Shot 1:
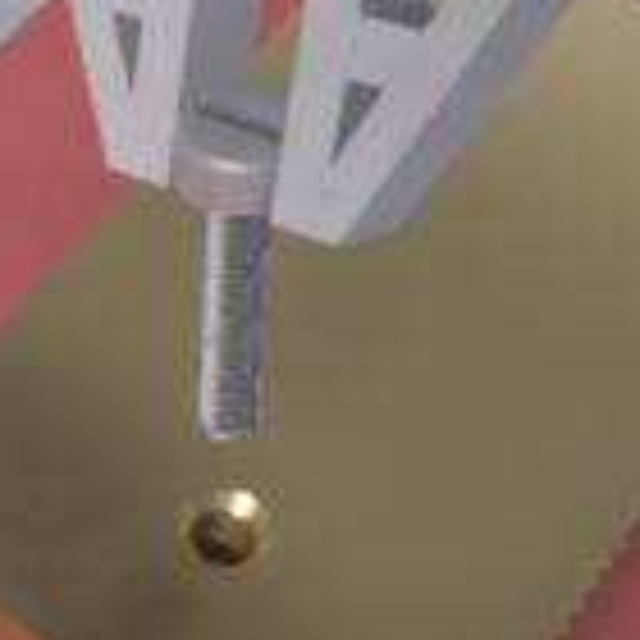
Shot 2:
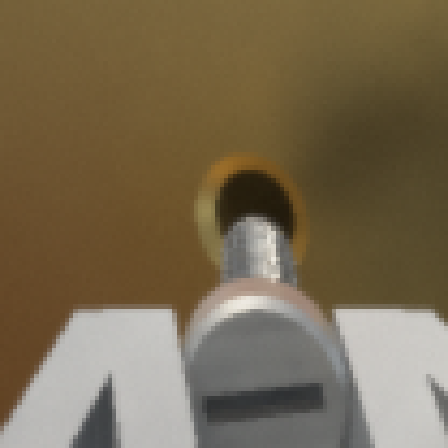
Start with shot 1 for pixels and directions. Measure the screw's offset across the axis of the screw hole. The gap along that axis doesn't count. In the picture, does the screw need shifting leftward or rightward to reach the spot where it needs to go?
It needs shifting rightward.
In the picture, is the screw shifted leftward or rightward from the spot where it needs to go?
It's shifted leftward.
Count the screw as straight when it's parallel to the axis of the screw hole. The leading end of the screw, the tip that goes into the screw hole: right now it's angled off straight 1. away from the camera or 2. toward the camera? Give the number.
2
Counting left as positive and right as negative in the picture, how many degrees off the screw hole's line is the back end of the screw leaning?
10°
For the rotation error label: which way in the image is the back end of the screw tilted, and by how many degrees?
Left, 10°
